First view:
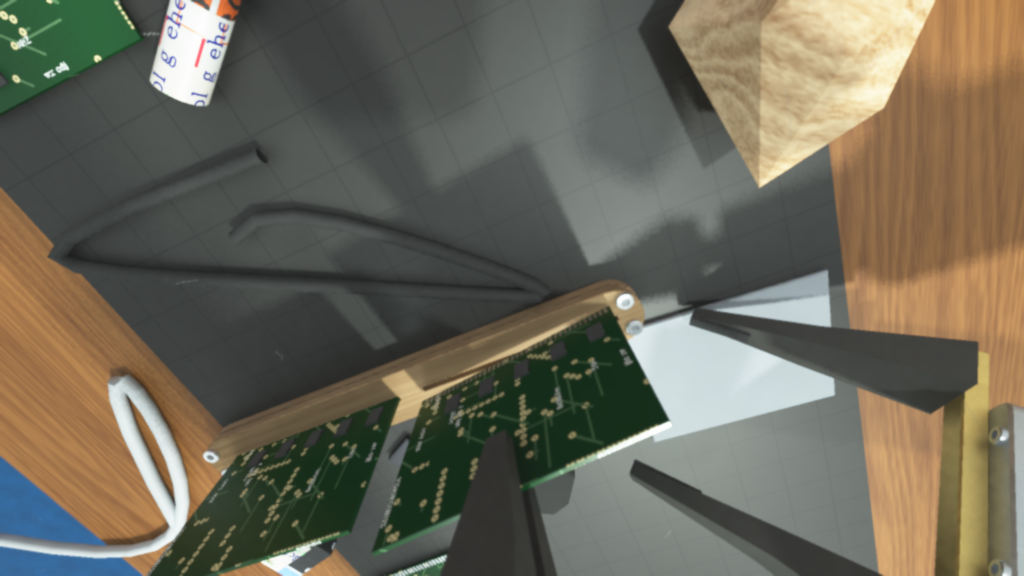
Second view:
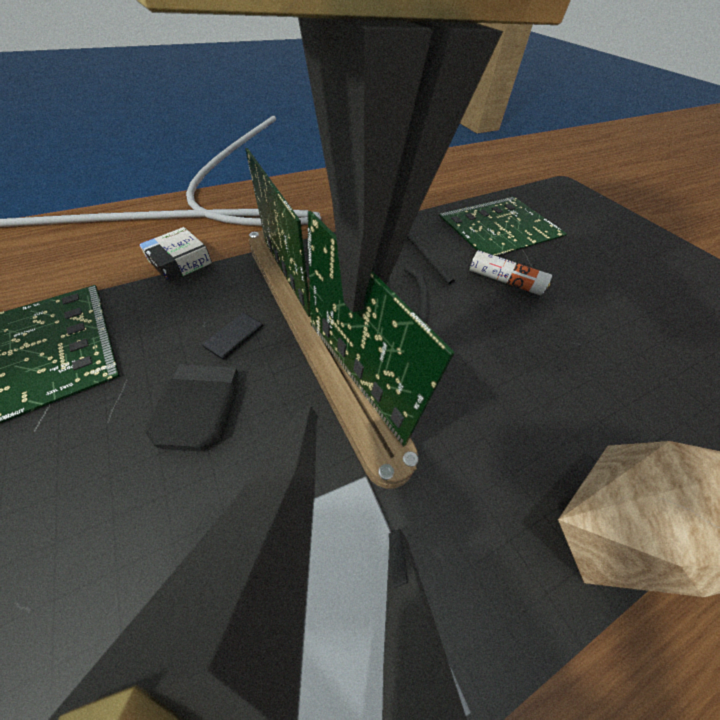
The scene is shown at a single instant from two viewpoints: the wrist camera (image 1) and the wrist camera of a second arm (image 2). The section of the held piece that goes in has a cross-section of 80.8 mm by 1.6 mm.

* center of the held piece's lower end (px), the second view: (352, 378)
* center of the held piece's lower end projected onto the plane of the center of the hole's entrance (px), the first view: (512, 352)
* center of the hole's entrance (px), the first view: (516, 355)
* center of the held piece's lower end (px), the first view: (512, 356)
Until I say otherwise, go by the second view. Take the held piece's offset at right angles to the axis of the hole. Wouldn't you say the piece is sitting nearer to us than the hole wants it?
No
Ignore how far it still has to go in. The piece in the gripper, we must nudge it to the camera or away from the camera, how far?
To the camera, 1.6 mm.
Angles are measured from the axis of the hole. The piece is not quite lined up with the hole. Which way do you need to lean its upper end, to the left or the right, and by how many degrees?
To the left, 4°
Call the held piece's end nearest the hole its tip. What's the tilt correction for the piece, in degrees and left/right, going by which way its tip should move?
4° right
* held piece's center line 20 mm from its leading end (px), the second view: (356, 352)
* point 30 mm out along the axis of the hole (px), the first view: (517, 407)
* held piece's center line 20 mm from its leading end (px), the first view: (512, 387)
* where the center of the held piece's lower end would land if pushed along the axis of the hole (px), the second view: (352, 382)
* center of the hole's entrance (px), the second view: (350, 384)
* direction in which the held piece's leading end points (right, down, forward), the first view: [0.01, -0.36, 0.93]
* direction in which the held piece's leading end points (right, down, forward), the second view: [-0.10, 0.61, 0.79]
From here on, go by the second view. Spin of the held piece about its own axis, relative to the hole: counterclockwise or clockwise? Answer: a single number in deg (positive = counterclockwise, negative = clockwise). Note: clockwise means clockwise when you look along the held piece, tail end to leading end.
7
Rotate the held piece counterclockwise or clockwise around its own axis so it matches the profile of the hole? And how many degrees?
7° clockwise
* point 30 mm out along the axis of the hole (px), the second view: (351, 345)
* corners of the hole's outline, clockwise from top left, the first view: (425, 386), (613, 317), (615, 321), (427, 390)
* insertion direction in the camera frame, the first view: [0.00, -0.42, 0.91]
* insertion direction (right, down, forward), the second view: [-0.04, 0.60, 0.80]
